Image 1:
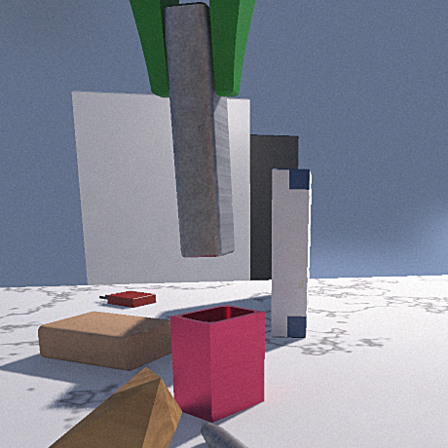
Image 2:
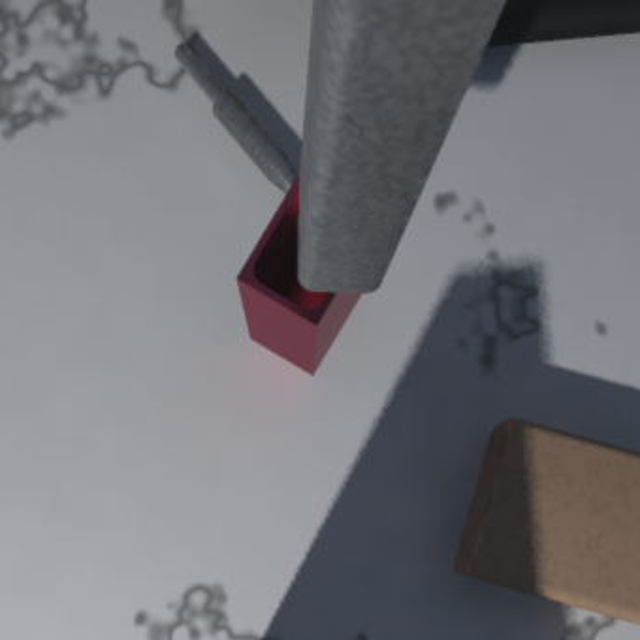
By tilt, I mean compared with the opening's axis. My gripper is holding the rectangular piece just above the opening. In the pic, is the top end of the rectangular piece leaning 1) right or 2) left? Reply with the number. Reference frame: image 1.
2

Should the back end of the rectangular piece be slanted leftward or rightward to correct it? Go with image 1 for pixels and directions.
It should be slanted rightward.

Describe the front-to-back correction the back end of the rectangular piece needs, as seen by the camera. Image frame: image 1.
Leaning toward the camera

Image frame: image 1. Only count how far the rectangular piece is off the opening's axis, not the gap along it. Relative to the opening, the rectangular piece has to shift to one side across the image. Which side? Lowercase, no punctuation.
right

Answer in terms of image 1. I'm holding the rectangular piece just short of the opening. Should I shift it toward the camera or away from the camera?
I should shift it toward the camera.

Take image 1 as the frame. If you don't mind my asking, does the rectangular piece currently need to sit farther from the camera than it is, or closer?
closer

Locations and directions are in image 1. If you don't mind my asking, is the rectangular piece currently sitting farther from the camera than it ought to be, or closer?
farther
